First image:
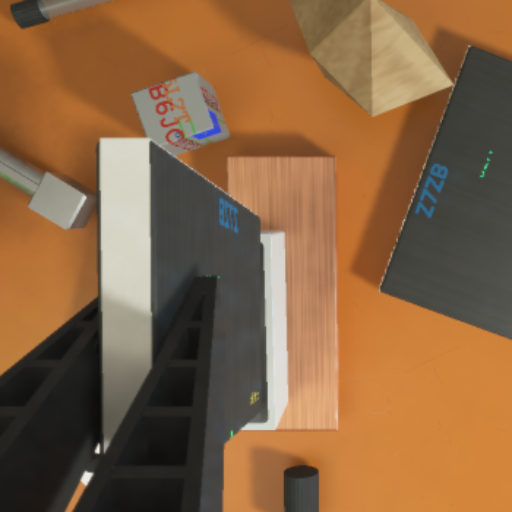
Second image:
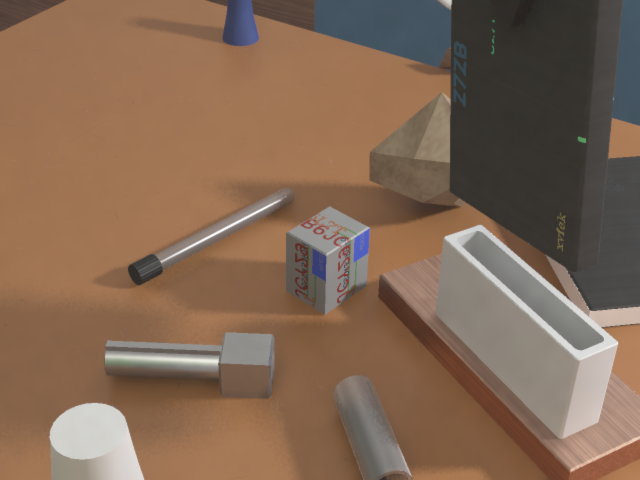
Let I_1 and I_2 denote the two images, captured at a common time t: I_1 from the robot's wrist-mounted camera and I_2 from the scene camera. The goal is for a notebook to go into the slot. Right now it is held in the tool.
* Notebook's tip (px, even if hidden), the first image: [244, 314]
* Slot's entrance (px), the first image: [250, 334]
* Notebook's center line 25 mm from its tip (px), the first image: [229, 316]
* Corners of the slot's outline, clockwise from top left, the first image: [231, 240], [263, 240], [268, 423], [237, 423]
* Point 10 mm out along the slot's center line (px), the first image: [245, 338]
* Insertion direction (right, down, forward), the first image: [-0.01, -0.16, 0.99]
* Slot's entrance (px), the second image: [525, 286]
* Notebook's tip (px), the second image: [518, 225]
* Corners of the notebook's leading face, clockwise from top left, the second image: [449, 191], [471, 184], [598, 264], [574, 273]
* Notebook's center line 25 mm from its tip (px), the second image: [521, 162]
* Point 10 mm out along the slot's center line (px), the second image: [529, 264]
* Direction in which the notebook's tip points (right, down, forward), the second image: [0.06, 0.86, 0.50]
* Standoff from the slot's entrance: 19.7 mm
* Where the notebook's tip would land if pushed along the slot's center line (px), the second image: [511, 268]
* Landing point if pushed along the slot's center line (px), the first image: [254, 307]
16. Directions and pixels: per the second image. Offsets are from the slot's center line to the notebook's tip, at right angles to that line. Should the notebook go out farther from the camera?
No
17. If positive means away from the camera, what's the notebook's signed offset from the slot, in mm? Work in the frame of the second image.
+9.0 mm
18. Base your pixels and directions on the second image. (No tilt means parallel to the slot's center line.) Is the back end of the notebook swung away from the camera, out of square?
Yes
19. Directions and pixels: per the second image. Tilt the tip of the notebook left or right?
Left
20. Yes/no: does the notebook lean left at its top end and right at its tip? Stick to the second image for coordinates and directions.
yes
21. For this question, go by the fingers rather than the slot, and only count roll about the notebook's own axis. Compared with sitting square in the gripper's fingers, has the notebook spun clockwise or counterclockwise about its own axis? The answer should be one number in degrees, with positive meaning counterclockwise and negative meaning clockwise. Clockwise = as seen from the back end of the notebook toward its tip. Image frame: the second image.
0
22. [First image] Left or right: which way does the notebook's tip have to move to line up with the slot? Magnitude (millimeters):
2.0 mm left
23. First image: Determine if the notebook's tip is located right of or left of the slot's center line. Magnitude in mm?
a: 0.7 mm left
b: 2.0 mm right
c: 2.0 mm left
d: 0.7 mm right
b
